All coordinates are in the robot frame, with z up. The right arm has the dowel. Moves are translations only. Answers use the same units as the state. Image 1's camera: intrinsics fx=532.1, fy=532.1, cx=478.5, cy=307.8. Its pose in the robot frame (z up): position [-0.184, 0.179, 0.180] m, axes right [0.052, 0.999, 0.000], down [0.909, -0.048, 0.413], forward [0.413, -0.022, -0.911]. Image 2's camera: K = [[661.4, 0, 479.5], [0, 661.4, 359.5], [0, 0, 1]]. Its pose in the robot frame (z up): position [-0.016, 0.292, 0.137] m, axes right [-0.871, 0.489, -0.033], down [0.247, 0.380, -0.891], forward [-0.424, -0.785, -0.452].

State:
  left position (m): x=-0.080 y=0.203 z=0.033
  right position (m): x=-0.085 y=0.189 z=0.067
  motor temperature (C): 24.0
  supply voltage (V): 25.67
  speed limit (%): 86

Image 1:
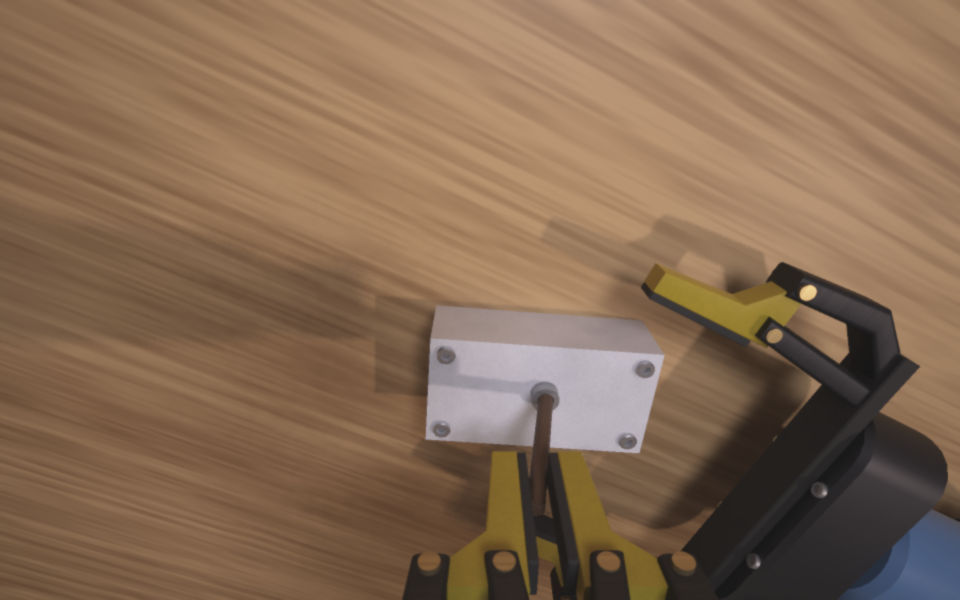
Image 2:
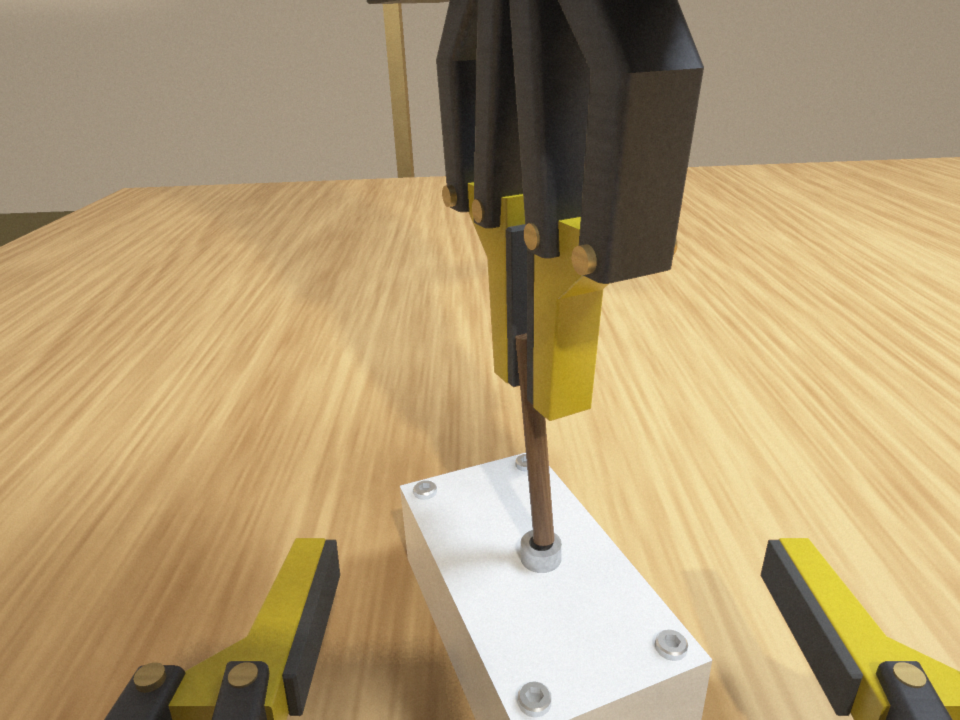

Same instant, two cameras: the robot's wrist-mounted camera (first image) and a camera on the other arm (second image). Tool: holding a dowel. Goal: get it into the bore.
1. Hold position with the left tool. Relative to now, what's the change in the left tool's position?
x=0.000 y=0.000 z=0.000

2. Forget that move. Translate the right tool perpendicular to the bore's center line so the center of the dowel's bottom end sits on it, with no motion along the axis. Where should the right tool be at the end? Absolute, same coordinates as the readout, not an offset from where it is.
x=-0.084 y=0.189 z=0.067
